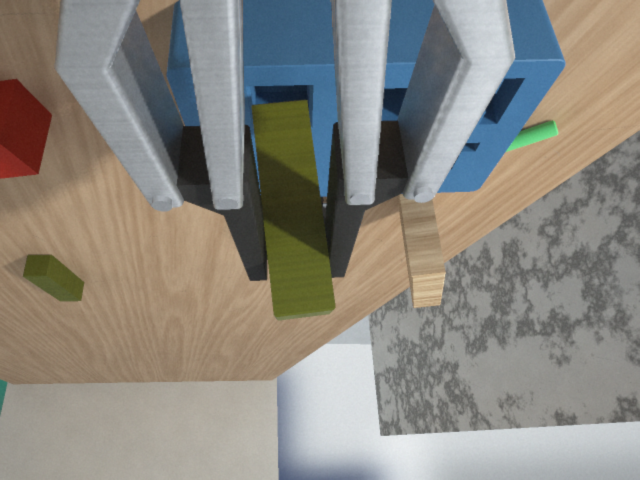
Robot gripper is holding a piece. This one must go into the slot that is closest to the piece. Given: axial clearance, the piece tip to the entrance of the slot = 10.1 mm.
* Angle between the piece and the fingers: 104°
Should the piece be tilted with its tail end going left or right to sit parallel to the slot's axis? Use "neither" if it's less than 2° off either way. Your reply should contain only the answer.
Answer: Left
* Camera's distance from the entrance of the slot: 18.0 cm
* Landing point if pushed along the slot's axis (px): (279, 93)
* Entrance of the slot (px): (281, 108)
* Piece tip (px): (280, 115)
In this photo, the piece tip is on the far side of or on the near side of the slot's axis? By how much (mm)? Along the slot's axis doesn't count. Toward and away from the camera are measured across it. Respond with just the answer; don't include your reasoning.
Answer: 8.3 mm to the near side
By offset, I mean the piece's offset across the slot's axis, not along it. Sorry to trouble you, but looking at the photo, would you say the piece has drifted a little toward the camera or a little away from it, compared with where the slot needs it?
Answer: toward
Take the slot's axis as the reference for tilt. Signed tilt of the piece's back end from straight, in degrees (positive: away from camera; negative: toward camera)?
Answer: +11°
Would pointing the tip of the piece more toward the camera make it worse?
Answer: Yes
